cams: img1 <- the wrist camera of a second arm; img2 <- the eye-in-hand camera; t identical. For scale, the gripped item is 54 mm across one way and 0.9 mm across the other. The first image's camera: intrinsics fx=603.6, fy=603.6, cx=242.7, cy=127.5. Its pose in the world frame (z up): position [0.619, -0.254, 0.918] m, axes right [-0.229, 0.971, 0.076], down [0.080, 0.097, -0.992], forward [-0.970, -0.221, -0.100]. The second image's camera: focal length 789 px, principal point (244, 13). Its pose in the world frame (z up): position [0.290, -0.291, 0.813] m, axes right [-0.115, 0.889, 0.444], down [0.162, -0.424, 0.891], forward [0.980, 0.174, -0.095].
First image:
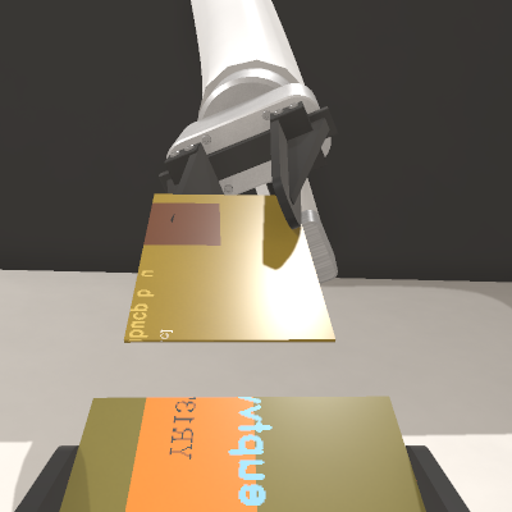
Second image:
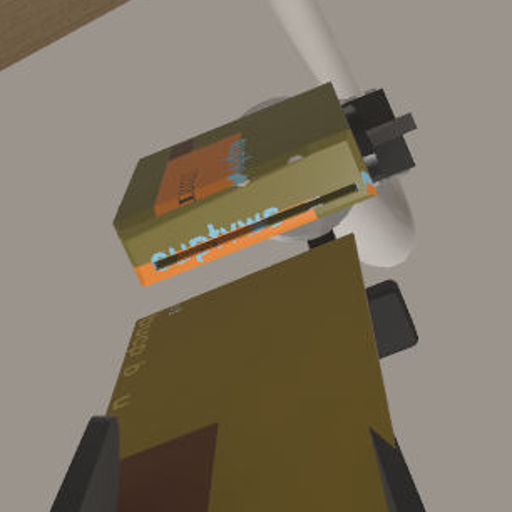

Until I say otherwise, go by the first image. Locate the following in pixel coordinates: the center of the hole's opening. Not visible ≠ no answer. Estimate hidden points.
(246, 408)
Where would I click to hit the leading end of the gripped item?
(230, 341)
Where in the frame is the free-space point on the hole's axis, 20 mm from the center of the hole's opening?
(245, 348)
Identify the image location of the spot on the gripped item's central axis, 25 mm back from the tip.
(228, 285)
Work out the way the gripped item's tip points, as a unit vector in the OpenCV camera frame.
[0.05, 0.33, -0.94]
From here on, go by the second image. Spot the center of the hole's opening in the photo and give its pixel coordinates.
(255, 226)
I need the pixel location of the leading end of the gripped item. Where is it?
(243, 278)
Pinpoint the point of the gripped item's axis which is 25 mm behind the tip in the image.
(237, 342)
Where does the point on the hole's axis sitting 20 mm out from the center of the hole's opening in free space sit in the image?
(255, 264)
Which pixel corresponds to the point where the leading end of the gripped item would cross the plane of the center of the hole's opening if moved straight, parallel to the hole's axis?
(244, 239)
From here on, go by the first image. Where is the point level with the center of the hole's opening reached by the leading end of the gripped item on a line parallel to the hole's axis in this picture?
(230, 401)
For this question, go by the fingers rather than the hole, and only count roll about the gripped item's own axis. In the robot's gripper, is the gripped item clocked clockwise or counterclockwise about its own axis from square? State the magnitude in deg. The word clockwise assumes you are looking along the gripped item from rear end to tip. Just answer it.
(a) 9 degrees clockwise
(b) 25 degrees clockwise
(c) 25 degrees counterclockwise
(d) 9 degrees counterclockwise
c
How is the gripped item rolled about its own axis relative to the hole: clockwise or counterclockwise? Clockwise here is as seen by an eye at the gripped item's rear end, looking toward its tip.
counterclockwise
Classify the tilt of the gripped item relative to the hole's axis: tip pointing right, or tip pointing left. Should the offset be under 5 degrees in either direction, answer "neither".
neither
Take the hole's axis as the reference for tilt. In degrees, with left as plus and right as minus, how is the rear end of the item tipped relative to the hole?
+2°
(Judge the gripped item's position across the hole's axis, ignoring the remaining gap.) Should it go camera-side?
No.
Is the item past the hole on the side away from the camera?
No
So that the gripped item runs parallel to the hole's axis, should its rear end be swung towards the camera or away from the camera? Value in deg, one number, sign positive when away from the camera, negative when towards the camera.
0
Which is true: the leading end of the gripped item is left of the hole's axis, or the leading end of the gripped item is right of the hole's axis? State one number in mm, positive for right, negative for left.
-4
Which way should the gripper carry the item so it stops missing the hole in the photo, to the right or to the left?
It should carry it to the right.
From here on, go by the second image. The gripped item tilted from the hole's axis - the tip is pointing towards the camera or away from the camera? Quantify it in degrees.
1 degree towards
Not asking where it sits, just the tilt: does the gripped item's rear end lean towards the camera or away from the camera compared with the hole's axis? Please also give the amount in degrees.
1 degree away
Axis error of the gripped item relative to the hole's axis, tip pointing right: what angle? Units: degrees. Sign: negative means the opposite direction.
2
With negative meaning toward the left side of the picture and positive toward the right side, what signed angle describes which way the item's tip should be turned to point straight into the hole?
-2°
